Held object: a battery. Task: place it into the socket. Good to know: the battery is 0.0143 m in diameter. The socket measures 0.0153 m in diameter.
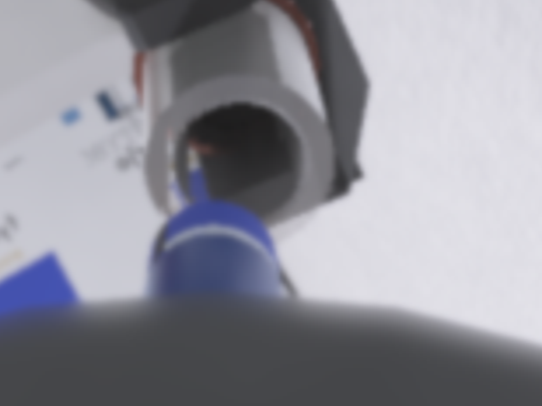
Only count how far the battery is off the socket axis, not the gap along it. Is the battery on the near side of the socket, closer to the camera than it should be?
No

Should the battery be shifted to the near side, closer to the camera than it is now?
Yes

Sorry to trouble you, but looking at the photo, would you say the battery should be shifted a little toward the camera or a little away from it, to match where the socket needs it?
toward

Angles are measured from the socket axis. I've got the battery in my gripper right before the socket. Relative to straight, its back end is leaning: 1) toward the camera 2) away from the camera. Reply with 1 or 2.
1

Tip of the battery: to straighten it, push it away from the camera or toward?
Toward

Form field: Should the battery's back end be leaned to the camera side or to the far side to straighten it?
The back end should be leaned 11° to the far side.

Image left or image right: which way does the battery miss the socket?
Image left

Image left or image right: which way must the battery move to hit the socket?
Image right
